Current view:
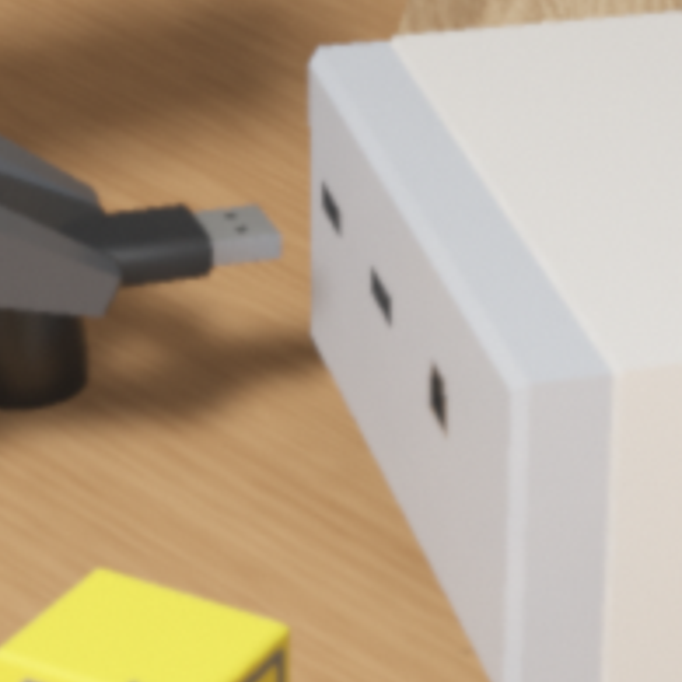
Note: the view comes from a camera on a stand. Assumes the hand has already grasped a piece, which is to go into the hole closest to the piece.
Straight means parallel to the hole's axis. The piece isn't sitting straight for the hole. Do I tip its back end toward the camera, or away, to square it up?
Away
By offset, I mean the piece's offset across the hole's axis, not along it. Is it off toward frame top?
No
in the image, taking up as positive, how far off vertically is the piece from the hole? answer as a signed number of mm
-2.6 mm
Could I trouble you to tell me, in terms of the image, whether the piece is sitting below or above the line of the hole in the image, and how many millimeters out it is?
Below, 2.6 mm
